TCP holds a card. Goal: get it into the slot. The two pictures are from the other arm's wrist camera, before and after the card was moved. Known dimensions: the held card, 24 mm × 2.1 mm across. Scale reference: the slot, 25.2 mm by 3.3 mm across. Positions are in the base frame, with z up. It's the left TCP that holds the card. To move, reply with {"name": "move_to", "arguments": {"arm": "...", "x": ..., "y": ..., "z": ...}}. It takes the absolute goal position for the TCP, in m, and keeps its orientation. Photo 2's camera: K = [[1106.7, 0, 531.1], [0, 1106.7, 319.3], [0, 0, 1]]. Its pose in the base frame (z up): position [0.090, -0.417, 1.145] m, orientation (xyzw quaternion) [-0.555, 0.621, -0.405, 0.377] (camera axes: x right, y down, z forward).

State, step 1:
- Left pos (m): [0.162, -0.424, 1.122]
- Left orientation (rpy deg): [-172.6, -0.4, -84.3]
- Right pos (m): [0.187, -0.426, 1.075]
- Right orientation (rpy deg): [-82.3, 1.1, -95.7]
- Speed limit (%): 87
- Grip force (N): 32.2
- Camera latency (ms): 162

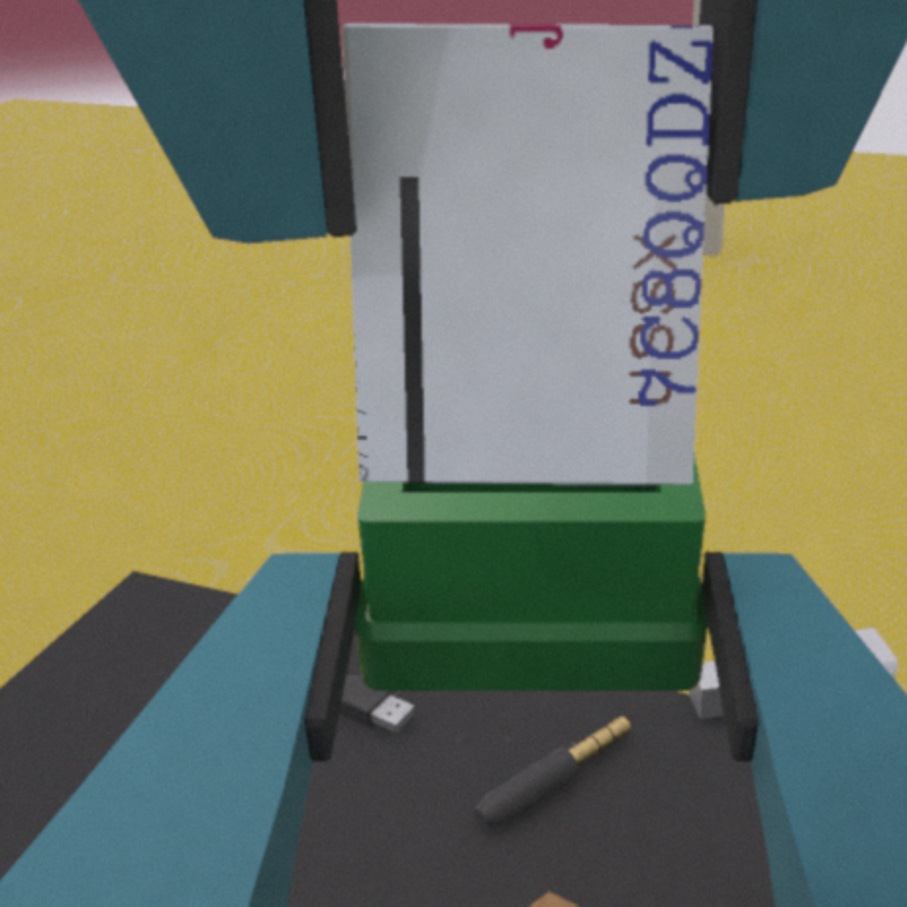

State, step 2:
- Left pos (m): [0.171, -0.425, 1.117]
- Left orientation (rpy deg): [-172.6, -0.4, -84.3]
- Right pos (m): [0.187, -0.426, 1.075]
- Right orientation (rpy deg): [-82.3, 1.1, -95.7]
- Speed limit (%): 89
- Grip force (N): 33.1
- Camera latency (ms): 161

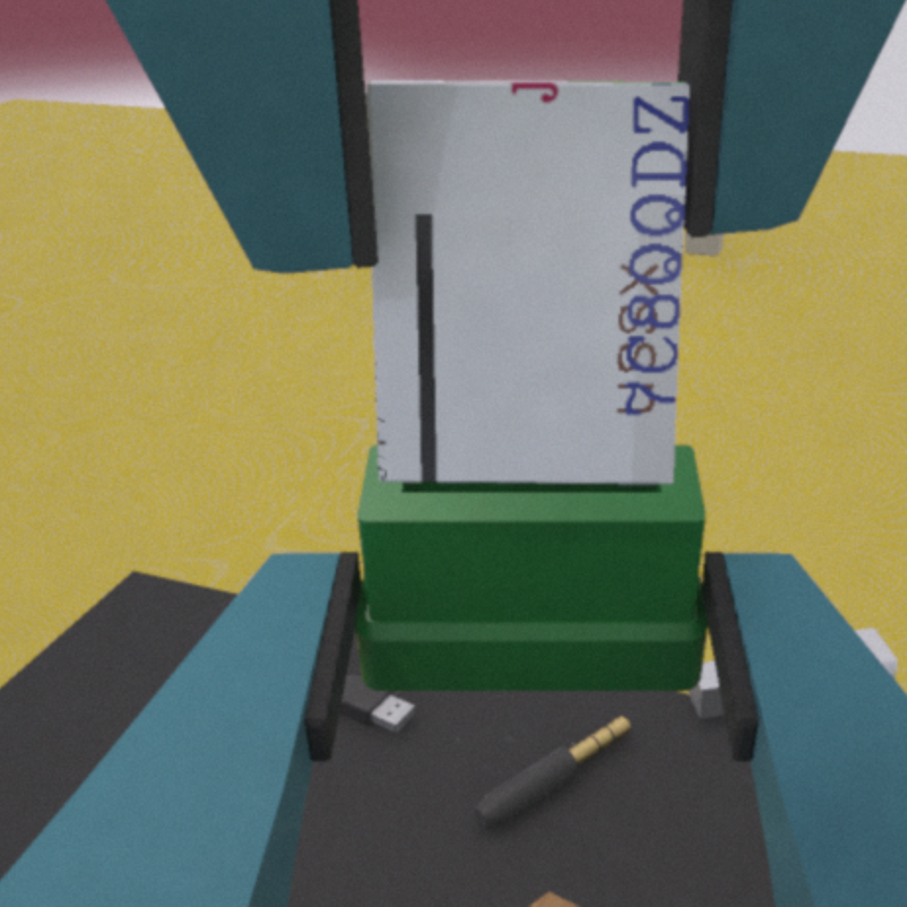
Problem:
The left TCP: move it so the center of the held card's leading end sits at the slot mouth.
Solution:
{"name": "move_to", "arguments": {"arm": "left", "x": 0.186, "y": -0.427, "z": 1.108}}
